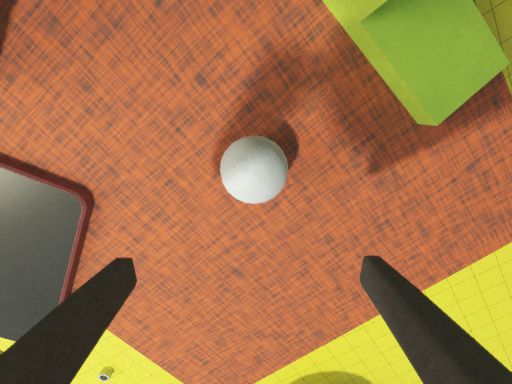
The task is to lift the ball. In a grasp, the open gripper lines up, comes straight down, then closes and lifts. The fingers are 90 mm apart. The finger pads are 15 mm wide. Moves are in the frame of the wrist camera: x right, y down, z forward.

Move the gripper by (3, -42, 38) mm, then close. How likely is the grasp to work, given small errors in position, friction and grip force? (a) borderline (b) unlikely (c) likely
c

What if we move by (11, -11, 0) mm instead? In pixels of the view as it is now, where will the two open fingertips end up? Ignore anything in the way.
(162, 242) and (388, 240)

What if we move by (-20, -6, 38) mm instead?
(134, 236) and (296, 235)

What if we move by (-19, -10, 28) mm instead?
(124, 232) and (299, 231)
